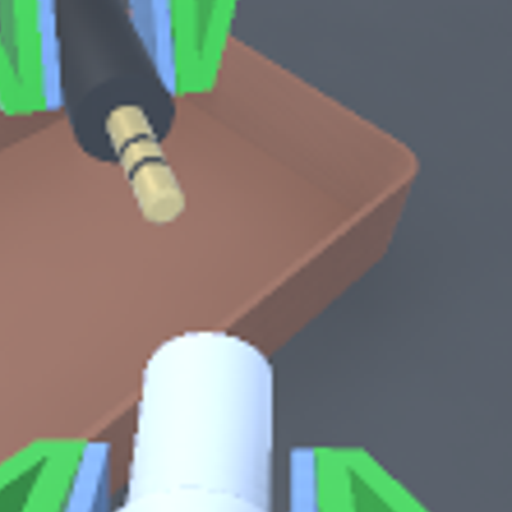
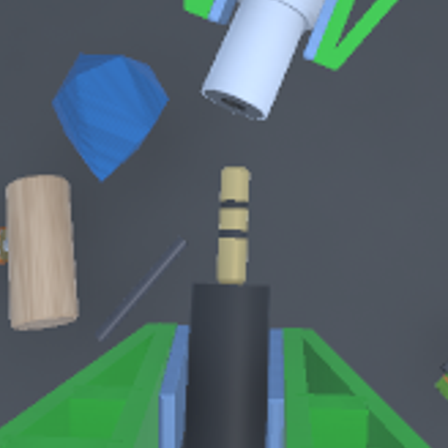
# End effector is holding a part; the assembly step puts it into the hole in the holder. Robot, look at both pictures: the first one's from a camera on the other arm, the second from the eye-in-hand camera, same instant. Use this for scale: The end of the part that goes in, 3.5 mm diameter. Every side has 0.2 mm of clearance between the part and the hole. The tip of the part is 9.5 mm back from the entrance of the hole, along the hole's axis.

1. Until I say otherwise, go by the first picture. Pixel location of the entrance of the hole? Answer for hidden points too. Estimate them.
(209, 380)
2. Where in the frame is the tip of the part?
(165, 209)
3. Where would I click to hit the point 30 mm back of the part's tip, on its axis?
(87, 36)
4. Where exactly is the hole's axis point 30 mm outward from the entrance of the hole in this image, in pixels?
(228, 155)
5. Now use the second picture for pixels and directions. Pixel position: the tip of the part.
(235, 167)
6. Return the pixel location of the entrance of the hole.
(233, 104)
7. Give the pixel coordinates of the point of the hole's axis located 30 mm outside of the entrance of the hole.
(143, 311)
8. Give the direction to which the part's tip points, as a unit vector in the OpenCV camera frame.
[0.03, -0.96, 0.28]
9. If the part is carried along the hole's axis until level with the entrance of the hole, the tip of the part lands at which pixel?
(264, 99)
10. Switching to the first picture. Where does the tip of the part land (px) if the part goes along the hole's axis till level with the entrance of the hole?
(153, 289)
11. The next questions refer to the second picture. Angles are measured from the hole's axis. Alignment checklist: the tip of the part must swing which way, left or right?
right
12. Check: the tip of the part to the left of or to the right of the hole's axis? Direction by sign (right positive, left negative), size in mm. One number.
+3.5
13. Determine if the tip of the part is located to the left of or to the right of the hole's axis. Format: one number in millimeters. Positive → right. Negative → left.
+3.5
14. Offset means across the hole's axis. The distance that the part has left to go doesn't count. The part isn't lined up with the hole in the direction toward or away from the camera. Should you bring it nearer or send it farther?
Farther
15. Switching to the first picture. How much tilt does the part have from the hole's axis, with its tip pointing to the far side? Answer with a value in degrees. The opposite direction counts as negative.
-3
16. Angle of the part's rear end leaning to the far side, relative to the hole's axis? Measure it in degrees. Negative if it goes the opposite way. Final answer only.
+3
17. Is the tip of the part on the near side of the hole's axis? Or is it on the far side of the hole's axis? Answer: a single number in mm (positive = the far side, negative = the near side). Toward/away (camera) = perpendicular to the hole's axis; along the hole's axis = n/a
-8.8
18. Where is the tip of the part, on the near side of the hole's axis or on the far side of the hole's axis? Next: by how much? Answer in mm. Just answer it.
Near side, 8.8 mm
